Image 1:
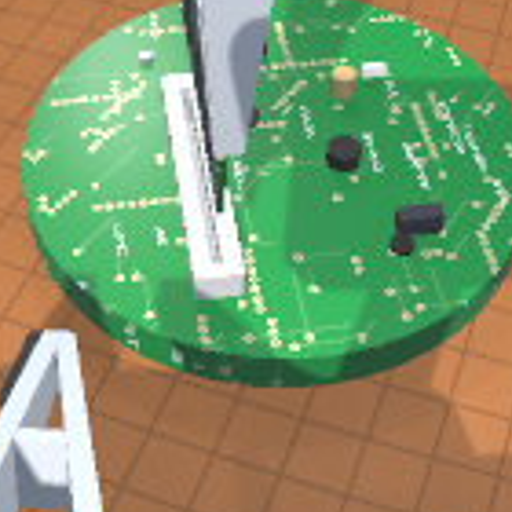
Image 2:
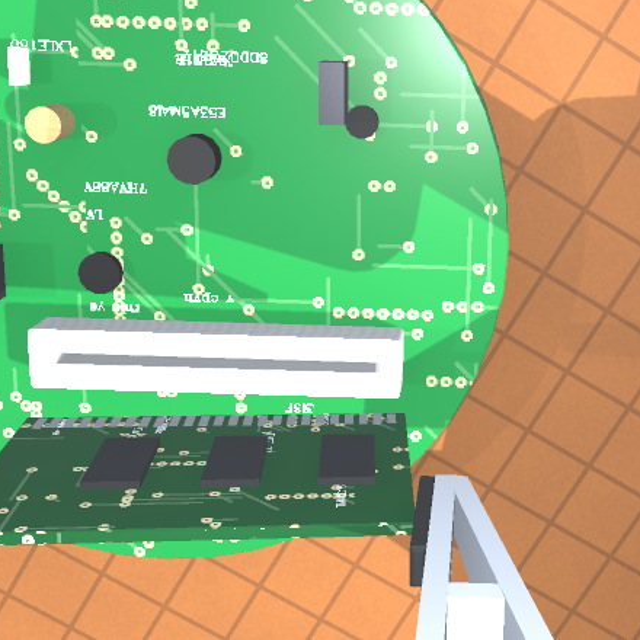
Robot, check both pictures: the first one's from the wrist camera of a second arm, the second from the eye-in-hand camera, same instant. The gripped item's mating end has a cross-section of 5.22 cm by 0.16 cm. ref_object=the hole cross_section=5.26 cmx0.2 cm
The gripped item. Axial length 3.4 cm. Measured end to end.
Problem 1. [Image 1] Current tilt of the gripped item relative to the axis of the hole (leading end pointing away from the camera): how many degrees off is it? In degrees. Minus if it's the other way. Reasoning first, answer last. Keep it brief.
Leading end at [201, 105]
10 mm back along its center line: [201, 70]
If it were straight, that would be at [200, 66]
The difference has a component of 3.9 px towards the camera
At about 3.47 px/mm, that's 3.9 / 3.47 = 1.1 mm
Its rear end leans asin(1.1 / 10) = 6° that way, so its leading end points away from the camera
=> 6
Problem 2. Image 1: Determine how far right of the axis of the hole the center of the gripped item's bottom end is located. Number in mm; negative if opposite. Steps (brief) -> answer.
Leading end at [201, 105], hole at [199, 166]
Gap along the axis ≈ 23.8 mm
Pushed straight in, it lands at [203, 188]
Its miss has a component of 3.5 px right
Scale that way ≈ 4.71 px/mm
Offset = 3.5 / 4.71 = 0.7 mm
=> 0.7
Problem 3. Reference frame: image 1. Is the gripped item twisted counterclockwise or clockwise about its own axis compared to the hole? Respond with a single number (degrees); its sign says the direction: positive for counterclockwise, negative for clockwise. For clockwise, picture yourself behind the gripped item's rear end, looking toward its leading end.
0
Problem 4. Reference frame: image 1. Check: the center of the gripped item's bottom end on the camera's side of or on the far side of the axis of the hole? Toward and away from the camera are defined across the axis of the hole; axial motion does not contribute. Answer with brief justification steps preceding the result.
Image 1: leading end at [201, 105], hole at [199, 166]
Image 2: leading end at [220, 420], hole at [214, 364]
Let g be the gap along the axis, d the offset away from image 1's camera, and s the offset to the right in image 1
s ≈ 0.7 mm
In image 1 it looks 11.7 mm out along the axis: 0.7 g + 0.72 d = 11.7
In image 2 it looks 5.5 mm across the axis (right is positive): -0.87 d - 0.5 s = 5.5
Solving: g = 23.6 mm, d = -6.7 mm
=> Camera's side
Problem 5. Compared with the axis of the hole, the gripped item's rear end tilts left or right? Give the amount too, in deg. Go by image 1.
Right, 1°
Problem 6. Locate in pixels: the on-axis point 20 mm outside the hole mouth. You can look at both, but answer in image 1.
[197, 96]
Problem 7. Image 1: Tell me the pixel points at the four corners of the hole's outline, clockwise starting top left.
[180, 86], [189, 86], [221, 258], [211, 259]
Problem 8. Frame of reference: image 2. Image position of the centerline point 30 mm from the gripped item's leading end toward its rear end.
[186, 520]
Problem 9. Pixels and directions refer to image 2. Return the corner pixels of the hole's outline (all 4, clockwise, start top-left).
[55, 353], [373, 363], [373, 374], [56, 365]
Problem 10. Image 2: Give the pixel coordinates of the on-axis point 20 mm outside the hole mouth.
[180, 408]
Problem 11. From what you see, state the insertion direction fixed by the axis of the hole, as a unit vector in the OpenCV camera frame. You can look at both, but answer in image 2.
[0.00, -0.21, 0.98]
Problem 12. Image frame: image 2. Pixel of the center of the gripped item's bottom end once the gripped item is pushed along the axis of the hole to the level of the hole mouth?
[256, 365]
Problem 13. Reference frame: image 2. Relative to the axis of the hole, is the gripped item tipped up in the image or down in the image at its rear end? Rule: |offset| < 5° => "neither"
neither
